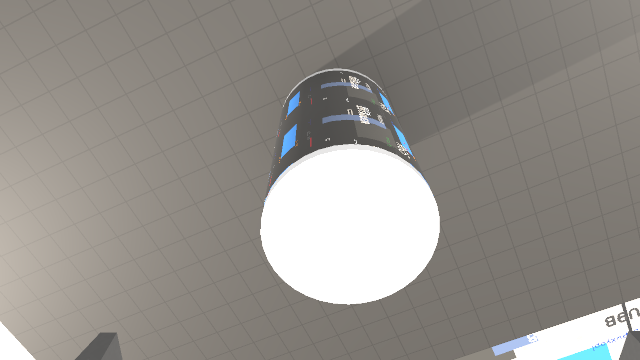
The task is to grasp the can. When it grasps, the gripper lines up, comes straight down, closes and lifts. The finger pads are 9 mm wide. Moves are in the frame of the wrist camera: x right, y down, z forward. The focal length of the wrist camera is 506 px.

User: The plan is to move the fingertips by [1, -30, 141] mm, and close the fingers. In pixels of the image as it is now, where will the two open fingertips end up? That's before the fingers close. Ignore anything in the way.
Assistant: [246, 177] and [435, 177]

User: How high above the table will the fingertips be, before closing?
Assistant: 78 mm

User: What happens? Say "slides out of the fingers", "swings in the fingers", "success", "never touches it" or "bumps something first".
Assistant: success

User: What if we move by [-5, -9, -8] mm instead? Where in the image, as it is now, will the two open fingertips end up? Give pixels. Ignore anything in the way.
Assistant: [68, 312] and [621, 310]
